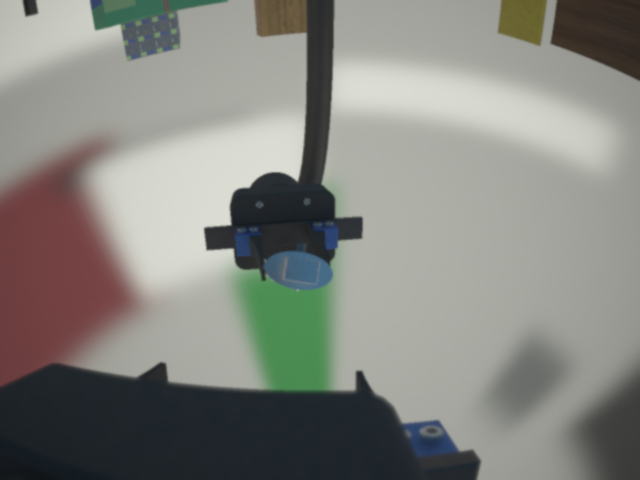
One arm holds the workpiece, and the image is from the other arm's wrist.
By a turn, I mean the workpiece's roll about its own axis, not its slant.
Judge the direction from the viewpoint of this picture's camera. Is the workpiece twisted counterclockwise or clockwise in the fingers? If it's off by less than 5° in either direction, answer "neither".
Clockwise
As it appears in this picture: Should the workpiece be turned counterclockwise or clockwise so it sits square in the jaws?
Counterclockwise
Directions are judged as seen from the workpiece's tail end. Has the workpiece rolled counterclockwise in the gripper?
Yes
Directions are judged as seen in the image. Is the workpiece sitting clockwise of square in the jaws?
Yes
